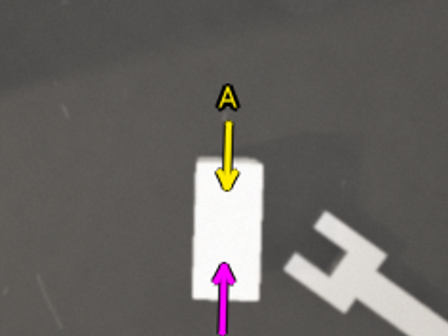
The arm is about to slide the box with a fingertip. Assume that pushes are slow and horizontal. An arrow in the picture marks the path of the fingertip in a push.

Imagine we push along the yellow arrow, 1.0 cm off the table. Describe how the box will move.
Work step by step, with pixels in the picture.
The push goes from [228, 123] to [226, 187].
In the picture, it goes mostly down.
The center of mass is at [226, 223]. Projected to the push's height, it's at [225, 219].
The push's line passes through the center of mass.
Pushing down, through the center of mass, slides it with almost no turn.
Answer: It slides along with almost no turn.
